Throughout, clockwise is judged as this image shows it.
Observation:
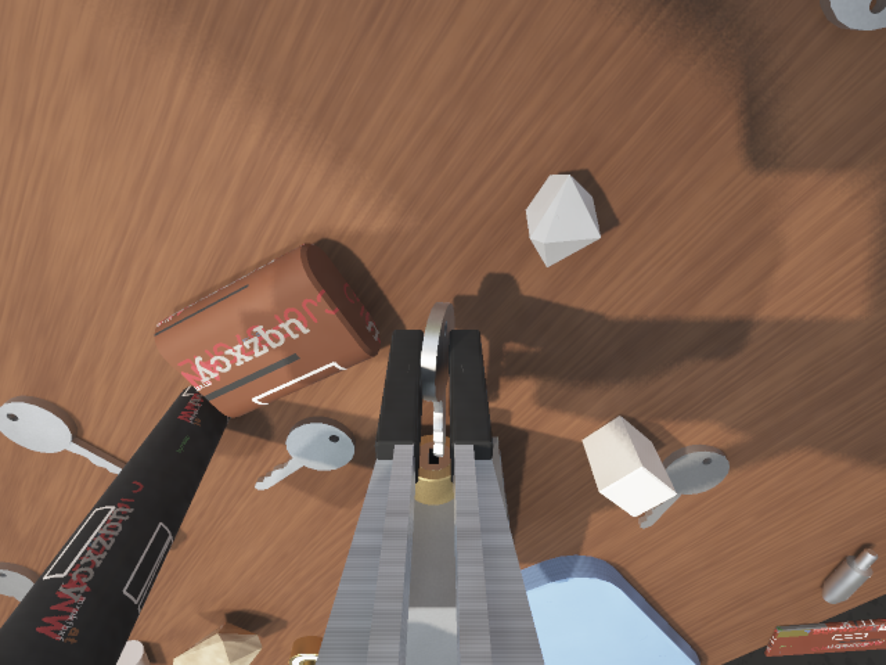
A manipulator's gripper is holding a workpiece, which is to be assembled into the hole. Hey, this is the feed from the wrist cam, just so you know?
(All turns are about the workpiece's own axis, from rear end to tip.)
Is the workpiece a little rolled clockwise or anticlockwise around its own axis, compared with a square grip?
clockwise
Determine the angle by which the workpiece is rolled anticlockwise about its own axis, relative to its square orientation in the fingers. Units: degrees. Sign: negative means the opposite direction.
-12
